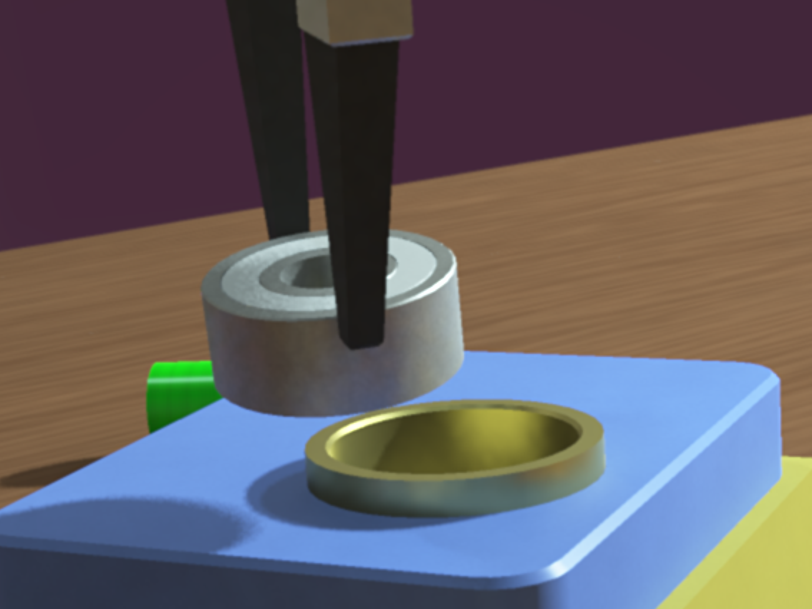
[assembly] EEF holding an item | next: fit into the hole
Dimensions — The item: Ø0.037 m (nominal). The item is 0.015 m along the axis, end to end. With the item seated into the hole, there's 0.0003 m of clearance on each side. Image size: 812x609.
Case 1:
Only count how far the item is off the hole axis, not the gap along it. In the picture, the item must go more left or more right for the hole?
More right
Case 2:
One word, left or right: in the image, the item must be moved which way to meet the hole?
right
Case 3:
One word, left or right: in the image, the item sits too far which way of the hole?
left
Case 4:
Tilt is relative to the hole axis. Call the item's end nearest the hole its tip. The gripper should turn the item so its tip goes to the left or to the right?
So the tip goes to the left.
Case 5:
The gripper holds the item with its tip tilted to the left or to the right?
The tip is tilted to the right.
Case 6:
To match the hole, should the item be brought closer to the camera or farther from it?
Farther
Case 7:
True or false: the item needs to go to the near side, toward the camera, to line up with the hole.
False
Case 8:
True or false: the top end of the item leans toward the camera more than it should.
True
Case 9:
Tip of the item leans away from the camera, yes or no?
Yes
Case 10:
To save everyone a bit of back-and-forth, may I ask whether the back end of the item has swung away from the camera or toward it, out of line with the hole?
Toward
